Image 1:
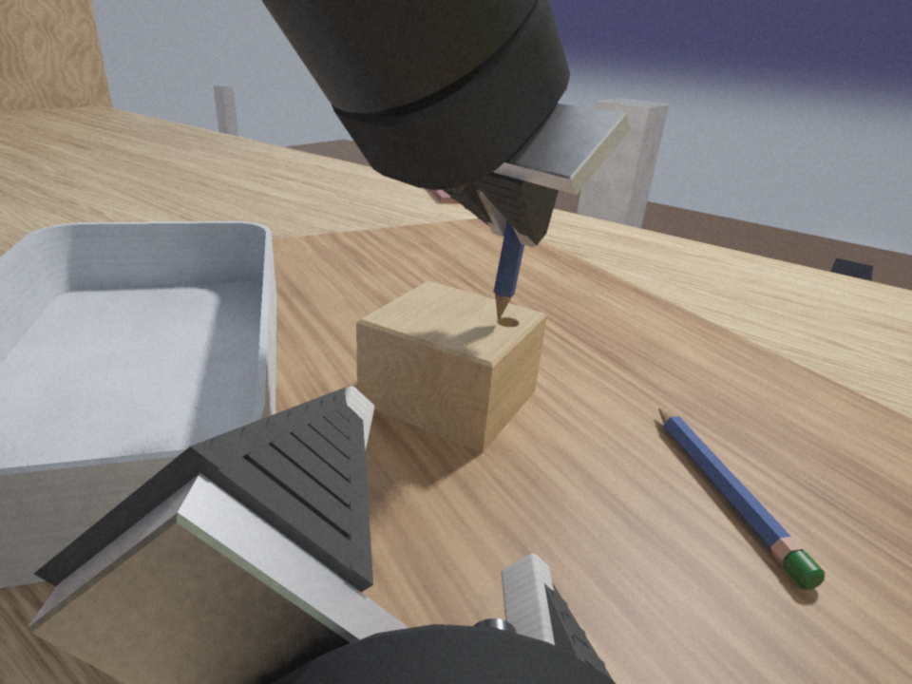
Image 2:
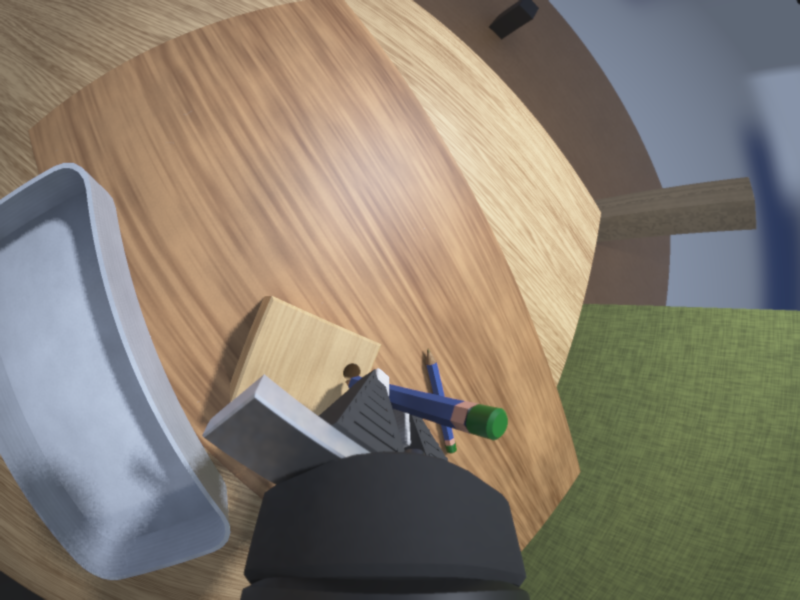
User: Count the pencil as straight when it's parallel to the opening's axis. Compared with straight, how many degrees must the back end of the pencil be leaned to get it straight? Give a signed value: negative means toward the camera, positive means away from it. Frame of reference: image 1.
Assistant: -5.7°

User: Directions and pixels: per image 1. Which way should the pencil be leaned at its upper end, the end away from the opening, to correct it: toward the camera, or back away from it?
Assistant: Toward the camera

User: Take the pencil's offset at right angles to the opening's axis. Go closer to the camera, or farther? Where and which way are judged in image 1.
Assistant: Farther.

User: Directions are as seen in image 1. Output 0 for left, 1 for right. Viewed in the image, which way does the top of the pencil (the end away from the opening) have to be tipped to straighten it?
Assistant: 0

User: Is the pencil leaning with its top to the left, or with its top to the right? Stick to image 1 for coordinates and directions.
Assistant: Top to the right

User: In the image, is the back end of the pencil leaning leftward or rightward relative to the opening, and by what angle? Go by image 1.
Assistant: Rightward, 4.4°

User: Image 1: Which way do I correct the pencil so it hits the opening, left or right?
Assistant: right
